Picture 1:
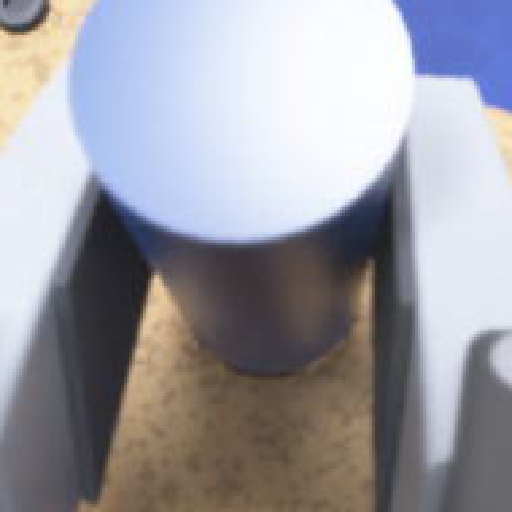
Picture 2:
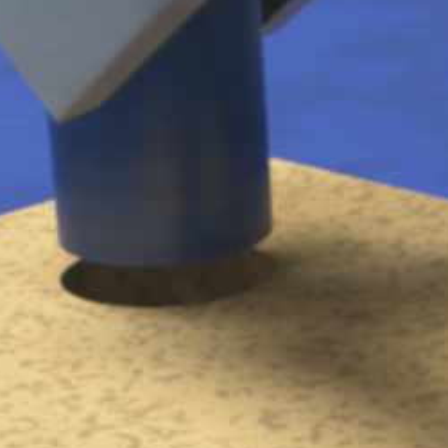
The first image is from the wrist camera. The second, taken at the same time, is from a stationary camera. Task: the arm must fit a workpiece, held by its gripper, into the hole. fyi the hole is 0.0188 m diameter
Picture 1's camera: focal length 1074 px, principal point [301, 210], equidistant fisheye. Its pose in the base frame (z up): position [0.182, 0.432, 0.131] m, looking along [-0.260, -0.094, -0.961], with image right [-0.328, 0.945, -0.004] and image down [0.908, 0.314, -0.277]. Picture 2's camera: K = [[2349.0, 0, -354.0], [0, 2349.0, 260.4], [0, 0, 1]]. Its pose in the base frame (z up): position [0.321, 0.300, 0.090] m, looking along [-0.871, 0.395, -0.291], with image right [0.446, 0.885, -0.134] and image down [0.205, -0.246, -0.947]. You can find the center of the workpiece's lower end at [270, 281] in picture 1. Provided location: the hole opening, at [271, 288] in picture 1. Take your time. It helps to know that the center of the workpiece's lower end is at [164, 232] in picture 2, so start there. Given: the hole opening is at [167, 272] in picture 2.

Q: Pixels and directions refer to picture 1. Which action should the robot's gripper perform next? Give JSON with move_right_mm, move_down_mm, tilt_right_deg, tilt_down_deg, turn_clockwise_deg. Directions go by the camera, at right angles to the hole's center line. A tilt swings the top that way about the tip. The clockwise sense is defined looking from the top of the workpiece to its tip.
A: {"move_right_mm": 0.0, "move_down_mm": 0.0, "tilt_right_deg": 0, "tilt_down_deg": 0, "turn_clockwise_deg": 0}
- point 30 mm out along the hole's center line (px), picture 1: [258, 207]
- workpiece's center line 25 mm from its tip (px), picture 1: [259, 212]
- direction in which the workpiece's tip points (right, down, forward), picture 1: [0.00, 0.28, 0.96]
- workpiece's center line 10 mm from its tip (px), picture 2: [156, 121]
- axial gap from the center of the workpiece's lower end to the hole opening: 3.7 mm
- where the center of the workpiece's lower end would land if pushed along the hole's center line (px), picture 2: [167, 272]
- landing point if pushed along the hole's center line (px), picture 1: [271, 289]
